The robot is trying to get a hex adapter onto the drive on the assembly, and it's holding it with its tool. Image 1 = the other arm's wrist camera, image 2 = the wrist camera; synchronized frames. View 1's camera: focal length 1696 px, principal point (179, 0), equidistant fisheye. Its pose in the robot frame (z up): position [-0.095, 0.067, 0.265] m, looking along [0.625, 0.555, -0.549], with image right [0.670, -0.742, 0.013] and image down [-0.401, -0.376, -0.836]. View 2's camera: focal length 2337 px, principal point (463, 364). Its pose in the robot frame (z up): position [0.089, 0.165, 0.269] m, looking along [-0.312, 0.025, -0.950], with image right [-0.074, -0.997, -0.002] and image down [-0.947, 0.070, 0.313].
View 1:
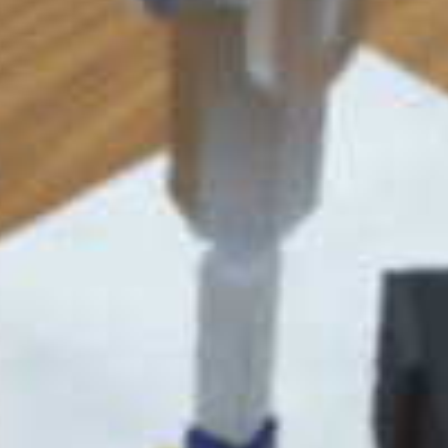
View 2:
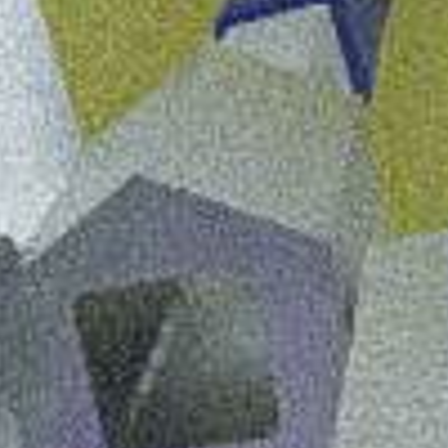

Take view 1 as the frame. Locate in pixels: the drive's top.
(241, 248)
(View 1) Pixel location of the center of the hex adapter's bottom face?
(242, 201)
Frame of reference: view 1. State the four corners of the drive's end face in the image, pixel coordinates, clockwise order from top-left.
(231, 224), (277, 242), (251, 272), (204, 253)
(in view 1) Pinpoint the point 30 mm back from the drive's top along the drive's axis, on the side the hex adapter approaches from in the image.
(248, 82)
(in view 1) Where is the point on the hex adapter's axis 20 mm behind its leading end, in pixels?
(248, 89)
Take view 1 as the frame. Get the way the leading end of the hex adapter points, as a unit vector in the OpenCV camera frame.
[-0.02, 0.84, 0.55]
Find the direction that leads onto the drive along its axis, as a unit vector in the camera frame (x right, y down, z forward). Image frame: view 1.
[-0.01, 0.84, 0.55]
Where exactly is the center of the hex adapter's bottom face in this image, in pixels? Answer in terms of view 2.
(244, 191)
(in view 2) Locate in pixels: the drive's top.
(255, 161)
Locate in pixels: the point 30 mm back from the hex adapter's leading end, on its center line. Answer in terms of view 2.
(197, 313)
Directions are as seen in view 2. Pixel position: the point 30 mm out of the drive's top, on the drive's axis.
(213, 272)
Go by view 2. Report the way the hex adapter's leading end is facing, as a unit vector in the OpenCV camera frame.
[0.00, -0.31, 0.95]
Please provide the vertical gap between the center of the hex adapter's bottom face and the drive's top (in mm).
9 mm
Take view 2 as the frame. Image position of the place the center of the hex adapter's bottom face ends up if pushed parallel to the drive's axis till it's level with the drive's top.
(254, 162)
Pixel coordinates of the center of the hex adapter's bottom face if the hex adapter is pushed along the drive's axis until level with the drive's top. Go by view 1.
(240, 248)
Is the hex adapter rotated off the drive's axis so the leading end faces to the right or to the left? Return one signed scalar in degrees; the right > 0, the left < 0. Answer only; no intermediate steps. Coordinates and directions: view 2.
0
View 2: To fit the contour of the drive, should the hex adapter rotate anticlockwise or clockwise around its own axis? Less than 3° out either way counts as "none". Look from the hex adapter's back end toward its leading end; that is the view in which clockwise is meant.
anticlockwise
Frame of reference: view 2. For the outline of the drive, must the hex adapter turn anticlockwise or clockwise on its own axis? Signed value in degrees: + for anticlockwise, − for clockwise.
+5
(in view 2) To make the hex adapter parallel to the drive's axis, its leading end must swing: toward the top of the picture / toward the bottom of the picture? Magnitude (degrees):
0°
